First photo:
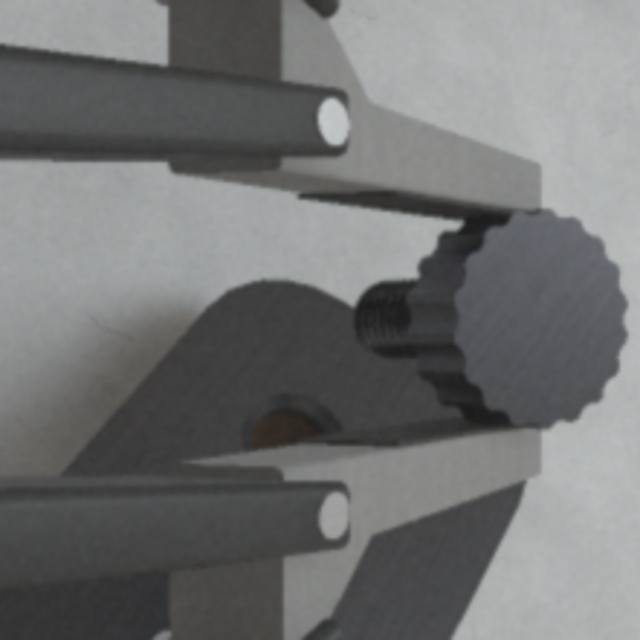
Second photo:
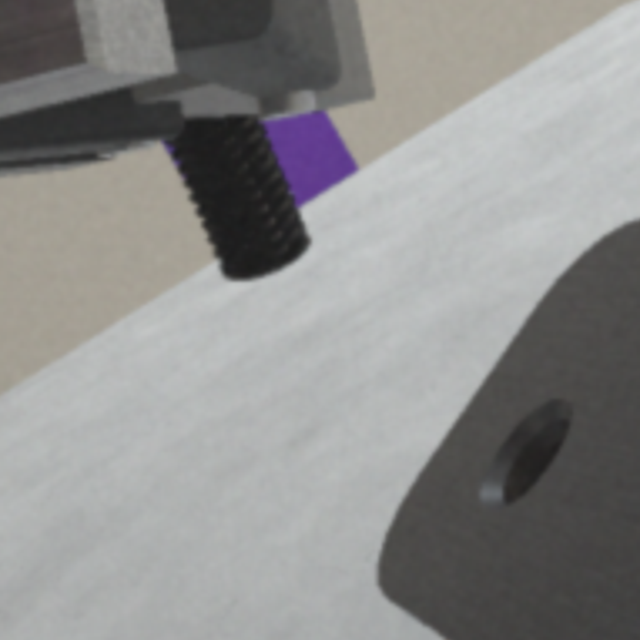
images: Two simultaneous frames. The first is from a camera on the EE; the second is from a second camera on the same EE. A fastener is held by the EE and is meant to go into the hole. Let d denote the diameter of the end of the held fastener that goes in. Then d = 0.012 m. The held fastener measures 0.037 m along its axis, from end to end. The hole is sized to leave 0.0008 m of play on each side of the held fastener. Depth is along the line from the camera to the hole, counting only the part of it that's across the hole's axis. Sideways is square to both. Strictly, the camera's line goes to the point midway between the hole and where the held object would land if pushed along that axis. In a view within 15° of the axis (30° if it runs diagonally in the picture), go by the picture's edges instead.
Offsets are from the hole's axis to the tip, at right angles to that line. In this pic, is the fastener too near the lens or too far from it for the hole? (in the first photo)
Too near
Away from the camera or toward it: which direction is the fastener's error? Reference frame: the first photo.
Toward the camera.
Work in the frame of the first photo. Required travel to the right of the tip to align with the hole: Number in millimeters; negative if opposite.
1.3
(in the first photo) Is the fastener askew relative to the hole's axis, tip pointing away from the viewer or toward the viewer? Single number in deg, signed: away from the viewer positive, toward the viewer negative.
15.3
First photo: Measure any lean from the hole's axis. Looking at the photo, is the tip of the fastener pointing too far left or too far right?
It's pointing too far left.
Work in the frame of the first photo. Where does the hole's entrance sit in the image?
[295, 439]
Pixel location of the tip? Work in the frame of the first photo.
[387, 319]
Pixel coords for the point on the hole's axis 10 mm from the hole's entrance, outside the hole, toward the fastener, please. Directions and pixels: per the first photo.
[316, 414]
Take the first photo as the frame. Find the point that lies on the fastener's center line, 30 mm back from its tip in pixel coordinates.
[515, 319]
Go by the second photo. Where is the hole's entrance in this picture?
[526, 453]
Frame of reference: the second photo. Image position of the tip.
[268, 258]
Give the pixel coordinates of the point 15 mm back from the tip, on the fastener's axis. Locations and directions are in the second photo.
[222, 151]
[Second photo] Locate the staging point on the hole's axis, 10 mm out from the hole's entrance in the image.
[470, 408]
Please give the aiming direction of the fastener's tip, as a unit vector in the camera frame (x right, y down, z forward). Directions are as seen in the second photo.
[0.29, 0.90, 0.32]
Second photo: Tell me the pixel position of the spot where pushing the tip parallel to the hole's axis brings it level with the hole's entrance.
[522, 462]
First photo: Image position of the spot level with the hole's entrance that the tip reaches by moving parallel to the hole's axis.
[285, 438]
